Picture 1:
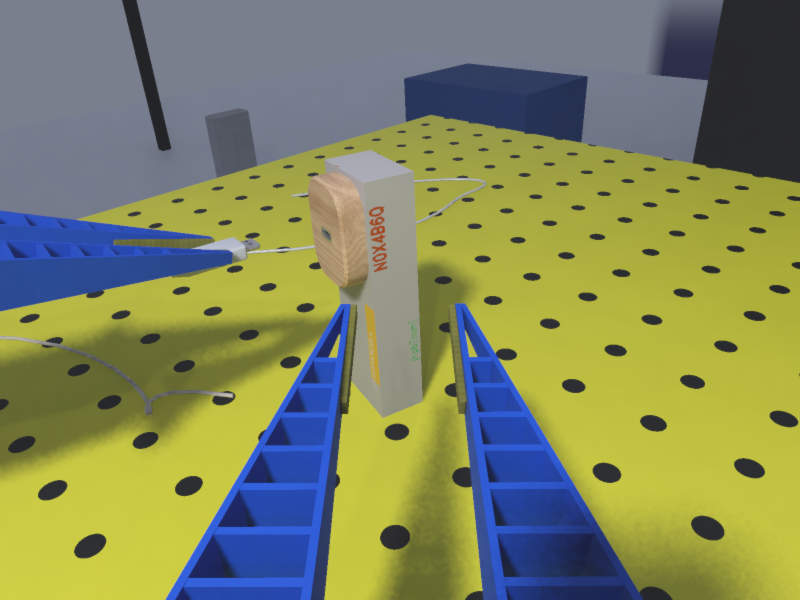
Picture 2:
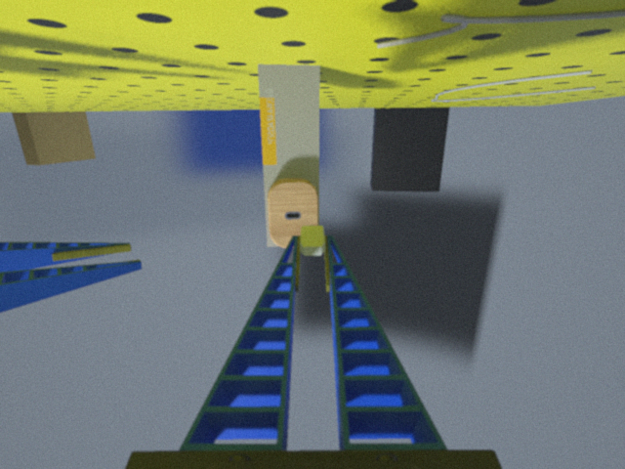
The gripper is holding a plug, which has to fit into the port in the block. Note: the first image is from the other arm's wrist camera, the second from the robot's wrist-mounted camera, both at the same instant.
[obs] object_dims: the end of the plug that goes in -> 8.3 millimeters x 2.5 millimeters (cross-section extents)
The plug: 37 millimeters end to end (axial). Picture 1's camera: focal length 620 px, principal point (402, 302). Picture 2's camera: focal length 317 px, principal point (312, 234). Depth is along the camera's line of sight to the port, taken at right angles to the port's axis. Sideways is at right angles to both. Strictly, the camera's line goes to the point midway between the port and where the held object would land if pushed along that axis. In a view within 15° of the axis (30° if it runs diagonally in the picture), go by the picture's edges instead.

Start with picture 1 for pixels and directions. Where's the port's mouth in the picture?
(326, 234)
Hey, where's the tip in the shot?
(256, 243)
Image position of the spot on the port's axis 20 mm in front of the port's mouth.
(281, 246)
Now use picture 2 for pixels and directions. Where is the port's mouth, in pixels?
(293, 215)
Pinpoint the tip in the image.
(312, 226)
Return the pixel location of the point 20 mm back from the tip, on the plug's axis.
(312, 238)
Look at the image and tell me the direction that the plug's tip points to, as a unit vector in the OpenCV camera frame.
[0.00, -0.34, 0.94]
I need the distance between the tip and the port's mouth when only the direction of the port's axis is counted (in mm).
27.9
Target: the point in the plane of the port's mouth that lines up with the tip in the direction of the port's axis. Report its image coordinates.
(306, 214)
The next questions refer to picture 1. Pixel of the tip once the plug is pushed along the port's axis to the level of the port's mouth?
(317, 227)
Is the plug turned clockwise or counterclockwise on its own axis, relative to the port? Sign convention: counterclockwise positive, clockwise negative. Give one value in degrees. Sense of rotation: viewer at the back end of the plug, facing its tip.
0
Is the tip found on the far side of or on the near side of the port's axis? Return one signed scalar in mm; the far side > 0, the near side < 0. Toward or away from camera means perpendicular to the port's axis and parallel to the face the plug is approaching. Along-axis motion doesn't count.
8.5
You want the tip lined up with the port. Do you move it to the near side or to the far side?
near side
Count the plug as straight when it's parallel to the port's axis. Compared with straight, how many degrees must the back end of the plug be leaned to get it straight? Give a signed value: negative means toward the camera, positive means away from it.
+8°
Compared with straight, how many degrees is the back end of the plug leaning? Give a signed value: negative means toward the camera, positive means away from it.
-8°
